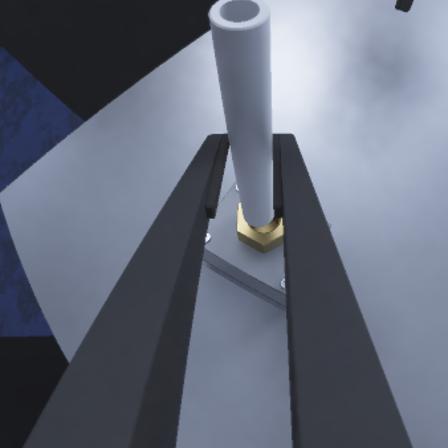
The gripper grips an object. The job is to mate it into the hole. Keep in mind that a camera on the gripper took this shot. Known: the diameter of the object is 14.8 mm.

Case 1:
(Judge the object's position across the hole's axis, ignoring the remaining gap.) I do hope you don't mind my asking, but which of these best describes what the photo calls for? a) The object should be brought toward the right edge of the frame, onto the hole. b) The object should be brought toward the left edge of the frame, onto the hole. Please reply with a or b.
a
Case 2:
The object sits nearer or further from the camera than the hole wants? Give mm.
Nearer, 3 mm.
